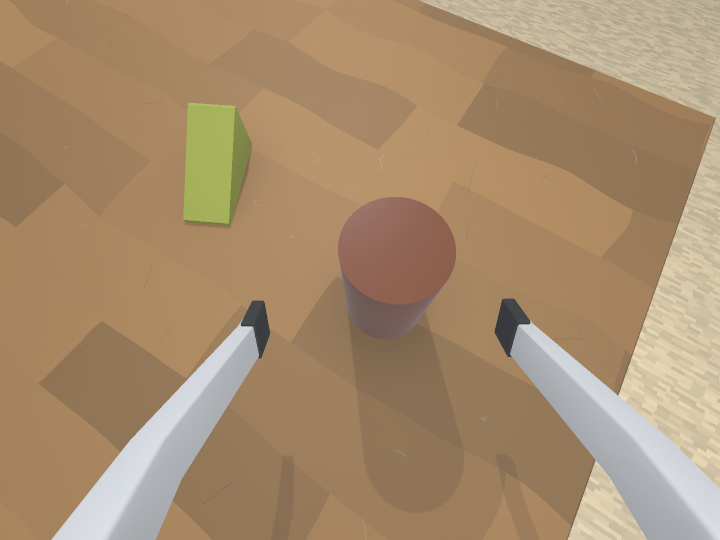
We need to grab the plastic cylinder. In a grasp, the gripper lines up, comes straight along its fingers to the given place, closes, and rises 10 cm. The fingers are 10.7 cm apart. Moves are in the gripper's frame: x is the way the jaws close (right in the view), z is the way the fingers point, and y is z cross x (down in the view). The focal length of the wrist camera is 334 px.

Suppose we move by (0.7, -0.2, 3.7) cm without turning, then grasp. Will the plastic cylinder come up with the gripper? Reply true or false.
true

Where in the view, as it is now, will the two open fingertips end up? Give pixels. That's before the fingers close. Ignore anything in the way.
(295, 274) and (486, 273)

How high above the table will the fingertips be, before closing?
4.2 cm

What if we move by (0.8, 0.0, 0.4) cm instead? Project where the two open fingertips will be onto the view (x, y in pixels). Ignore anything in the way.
(287, 312) and (512, 310)

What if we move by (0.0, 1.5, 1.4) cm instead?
(278, 323) and (483, 321)
